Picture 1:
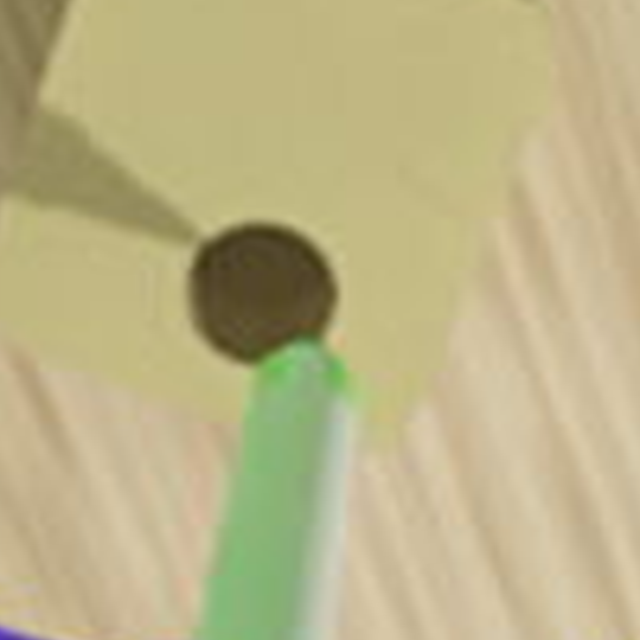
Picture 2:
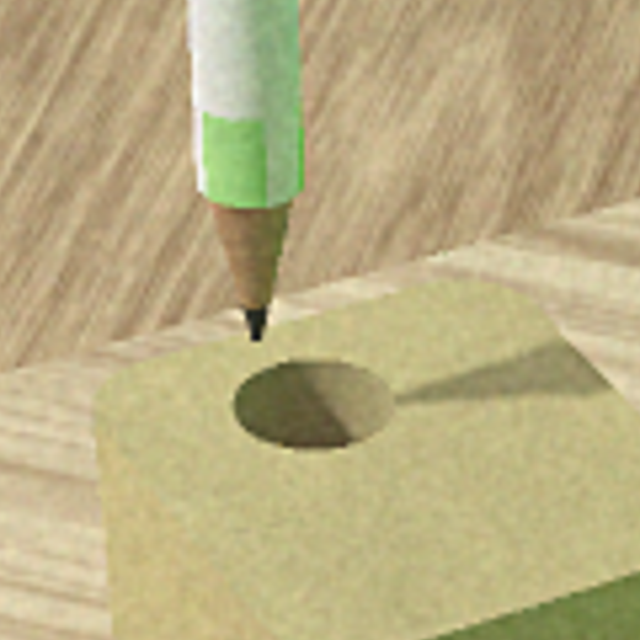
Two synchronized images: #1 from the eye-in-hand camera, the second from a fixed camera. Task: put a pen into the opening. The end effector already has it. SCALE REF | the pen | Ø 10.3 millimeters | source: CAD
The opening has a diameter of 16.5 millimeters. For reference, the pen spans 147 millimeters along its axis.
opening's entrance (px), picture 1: (260, 295)
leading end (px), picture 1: (315, 337)
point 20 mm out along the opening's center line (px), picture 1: (256, 349)
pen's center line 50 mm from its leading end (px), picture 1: (282, 523)
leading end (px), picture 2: (257, 339)
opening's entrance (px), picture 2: (314, 404)
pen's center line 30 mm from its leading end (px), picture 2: (246, 71)
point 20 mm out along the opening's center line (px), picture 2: (305, 239)
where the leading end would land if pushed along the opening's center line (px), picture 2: (262, 422)
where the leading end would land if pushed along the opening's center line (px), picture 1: (315, 310)
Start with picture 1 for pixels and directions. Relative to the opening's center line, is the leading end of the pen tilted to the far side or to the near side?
near side
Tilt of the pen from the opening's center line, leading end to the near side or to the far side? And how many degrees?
near side, 2°
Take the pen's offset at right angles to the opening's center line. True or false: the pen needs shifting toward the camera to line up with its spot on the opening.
True
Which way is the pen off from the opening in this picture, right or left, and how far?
Right, 5.9 mm
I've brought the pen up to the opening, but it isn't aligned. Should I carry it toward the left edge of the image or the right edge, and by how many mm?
The left edge, 5.9 mm
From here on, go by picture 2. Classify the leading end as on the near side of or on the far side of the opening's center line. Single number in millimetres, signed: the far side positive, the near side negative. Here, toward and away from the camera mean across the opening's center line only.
-2.9
